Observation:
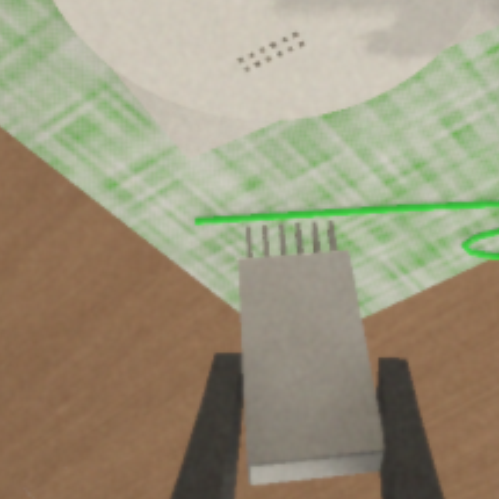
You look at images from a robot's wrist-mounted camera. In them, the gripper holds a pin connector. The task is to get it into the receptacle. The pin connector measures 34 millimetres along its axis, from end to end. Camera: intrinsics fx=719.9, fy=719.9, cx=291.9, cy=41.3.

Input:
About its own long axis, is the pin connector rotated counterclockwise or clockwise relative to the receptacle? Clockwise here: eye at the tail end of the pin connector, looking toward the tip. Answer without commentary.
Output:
clockwise
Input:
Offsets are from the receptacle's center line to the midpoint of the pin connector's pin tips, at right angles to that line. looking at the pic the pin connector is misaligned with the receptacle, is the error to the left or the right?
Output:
to the right
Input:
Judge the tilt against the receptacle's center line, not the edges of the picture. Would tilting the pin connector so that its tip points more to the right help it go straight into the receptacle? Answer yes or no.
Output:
yes
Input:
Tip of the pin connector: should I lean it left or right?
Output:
Right.
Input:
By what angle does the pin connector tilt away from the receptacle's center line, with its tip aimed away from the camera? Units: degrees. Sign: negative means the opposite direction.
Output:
-6
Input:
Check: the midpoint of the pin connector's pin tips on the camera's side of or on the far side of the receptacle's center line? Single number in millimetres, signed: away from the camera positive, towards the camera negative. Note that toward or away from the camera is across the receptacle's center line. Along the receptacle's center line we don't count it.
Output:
+3.5
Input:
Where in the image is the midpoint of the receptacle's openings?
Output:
(270, 52)
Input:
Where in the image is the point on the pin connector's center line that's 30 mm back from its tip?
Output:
(312, 433)
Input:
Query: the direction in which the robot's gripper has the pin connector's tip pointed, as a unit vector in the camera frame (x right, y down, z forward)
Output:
[-0.10, -0.64, 0.76]
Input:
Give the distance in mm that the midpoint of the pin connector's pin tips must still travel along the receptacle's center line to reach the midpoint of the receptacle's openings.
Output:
43.6 mm
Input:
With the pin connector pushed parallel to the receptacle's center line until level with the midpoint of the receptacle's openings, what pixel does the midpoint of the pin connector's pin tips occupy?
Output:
(285, 66)
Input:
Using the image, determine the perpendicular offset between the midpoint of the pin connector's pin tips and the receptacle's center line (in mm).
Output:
4.6 mm
